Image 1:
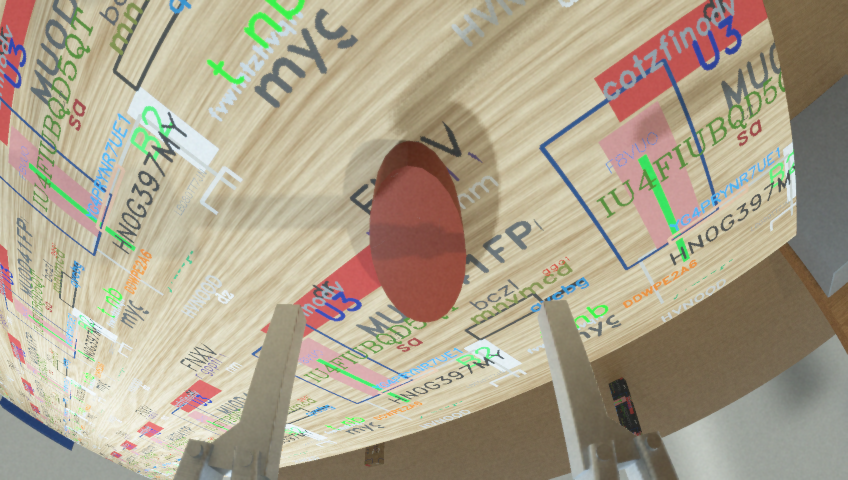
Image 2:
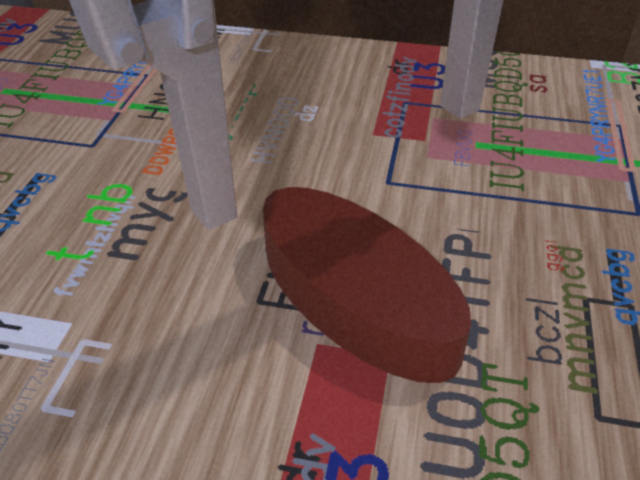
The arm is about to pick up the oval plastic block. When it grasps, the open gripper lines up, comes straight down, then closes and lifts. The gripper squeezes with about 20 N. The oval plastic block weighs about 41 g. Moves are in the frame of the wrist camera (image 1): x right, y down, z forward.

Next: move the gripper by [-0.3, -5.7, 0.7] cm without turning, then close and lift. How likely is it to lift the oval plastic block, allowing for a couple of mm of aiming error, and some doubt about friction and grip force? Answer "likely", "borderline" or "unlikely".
unlikely

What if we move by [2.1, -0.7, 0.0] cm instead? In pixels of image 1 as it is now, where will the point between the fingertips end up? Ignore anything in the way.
[487, 292]

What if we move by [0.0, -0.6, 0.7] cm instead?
[422, 292]
